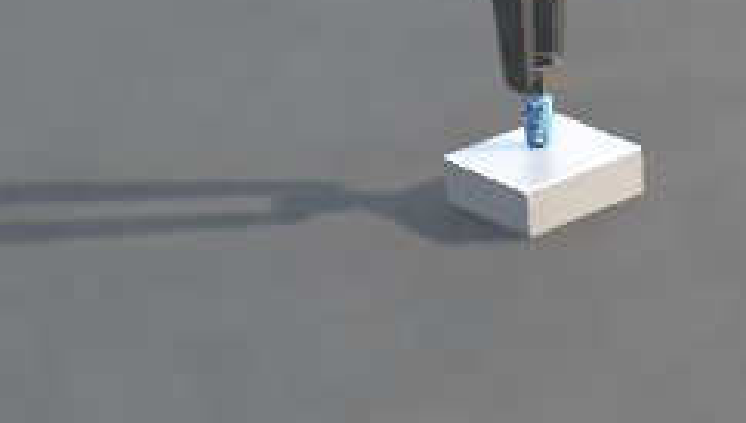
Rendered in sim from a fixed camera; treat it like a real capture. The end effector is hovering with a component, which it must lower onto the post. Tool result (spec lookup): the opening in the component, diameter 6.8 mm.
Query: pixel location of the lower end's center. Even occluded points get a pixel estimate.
(537, 85)

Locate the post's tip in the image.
(536, 96)

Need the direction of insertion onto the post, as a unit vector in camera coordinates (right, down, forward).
[0.02, 0.90, 0.43]

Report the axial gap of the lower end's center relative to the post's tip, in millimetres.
2 mm

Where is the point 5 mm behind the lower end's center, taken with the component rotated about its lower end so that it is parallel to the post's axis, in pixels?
(536, 62)

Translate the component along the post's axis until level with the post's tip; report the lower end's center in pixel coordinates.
(538, 96)

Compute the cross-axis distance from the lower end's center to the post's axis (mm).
0 mm
